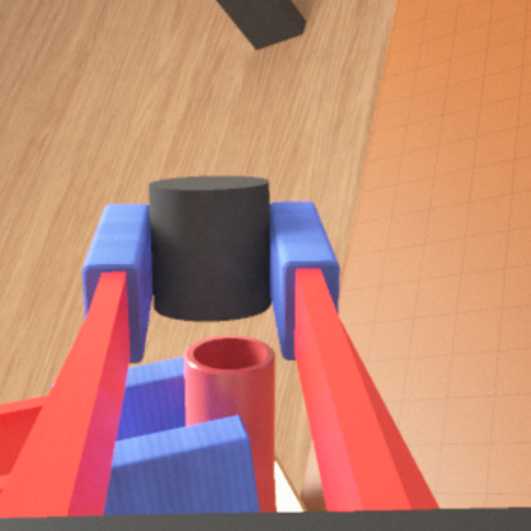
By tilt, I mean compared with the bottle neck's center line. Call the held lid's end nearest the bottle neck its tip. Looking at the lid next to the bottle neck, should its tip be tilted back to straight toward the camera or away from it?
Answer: Its tip should be tilted back away from the camera.
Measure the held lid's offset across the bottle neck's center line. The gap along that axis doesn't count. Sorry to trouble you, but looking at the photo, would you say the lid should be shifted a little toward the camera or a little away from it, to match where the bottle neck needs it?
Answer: toward
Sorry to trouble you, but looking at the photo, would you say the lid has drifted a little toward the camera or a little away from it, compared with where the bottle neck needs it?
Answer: away
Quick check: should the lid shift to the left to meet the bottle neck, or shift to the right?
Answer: It should shift to the right.
